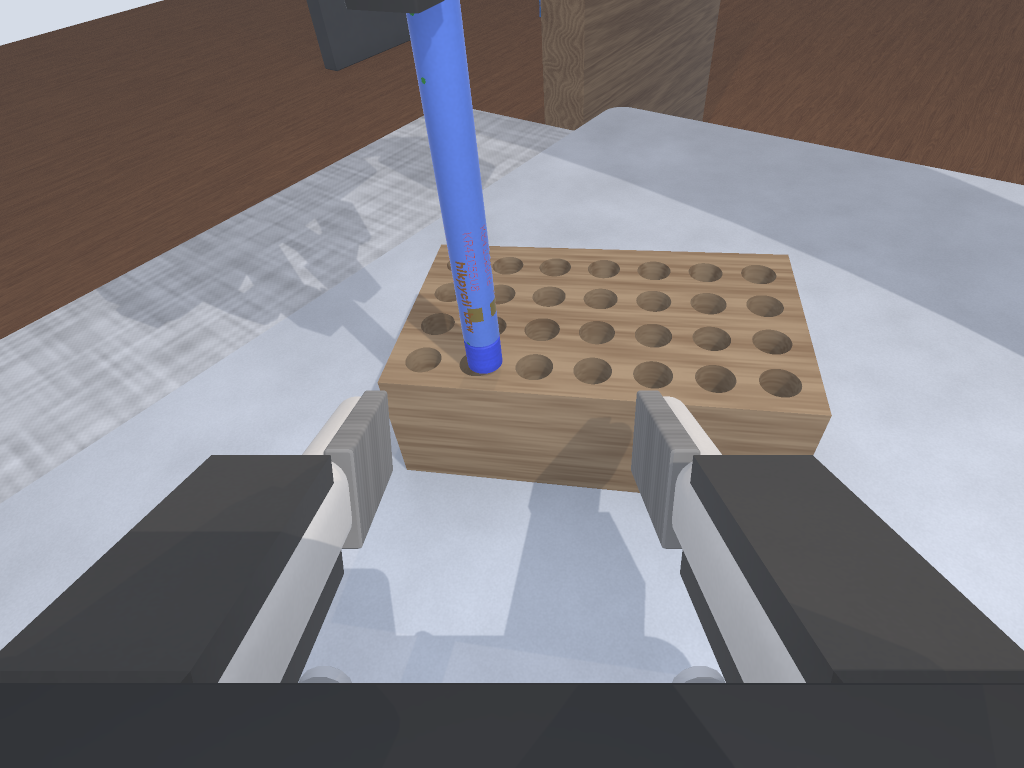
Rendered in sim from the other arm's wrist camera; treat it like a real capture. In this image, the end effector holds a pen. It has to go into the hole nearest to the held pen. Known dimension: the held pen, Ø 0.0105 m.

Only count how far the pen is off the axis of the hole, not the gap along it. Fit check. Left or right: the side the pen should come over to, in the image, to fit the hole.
Left
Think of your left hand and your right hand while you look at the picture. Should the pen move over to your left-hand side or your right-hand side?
It should move over to the left-hand side.
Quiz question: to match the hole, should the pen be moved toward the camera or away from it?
Away from it
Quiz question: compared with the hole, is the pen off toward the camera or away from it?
Toward it
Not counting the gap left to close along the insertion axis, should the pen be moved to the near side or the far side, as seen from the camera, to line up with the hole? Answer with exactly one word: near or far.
far
